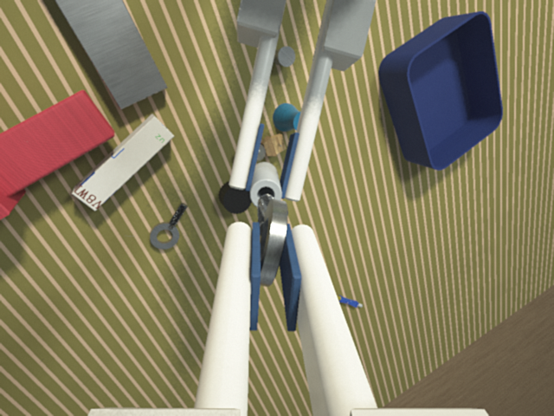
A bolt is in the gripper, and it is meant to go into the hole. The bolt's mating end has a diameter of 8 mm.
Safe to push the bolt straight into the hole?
Yes. It's lined up and straight, so push it straight in.
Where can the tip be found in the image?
(266, 202)
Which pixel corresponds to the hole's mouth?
(266, 194)
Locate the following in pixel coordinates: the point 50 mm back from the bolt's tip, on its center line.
(271, 259)
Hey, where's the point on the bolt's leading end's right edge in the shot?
(275, 201)
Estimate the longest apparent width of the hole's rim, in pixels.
18 px
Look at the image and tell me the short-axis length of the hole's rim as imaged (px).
17 px
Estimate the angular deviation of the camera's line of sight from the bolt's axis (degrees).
20°
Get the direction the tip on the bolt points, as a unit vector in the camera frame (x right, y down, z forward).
[-0.06, -0.36, 0.93]
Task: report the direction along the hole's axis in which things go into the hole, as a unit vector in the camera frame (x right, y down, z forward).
[-0.06, -0.36, 0.93]
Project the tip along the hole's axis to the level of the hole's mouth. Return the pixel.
(266, 194)
